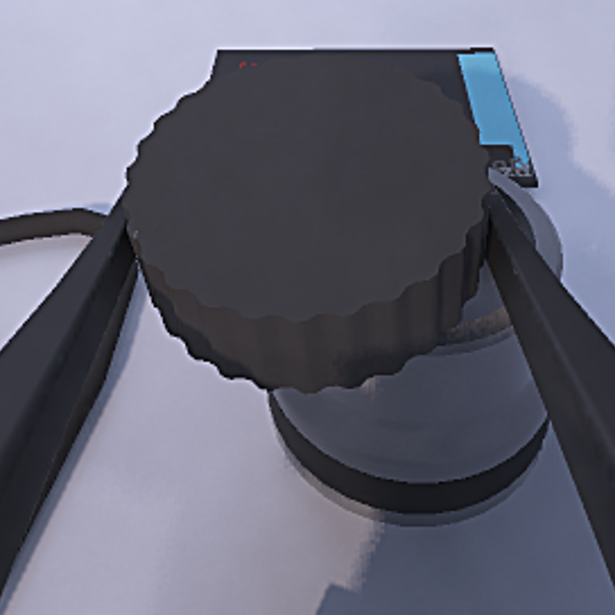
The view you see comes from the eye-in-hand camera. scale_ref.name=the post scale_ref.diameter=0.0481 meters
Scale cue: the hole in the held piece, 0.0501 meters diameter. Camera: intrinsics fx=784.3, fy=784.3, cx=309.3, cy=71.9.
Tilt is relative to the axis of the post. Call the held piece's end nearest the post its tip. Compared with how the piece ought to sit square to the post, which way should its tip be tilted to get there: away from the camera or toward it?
Toward it
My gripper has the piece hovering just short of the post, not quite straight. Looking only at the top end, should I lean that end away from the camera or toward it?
Away from the camera.
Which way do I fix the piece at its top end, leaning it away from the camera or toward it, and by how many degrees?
Away from the camera, 6°
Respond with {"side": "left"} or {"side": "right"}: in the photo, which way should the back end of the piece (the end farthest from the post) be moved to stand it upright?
{"side": "right"}
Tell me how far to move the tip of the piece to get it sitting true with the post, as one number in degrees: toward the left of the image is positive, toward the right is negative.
3°
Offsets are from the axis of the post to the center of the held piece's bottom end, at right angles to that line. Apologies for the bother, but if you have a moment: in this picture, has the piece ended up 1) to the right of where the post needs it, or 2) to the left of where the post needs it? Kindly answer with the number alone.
2
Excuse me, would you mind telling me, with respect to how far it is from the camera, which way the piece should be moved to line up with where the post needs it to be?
Farther from the camera
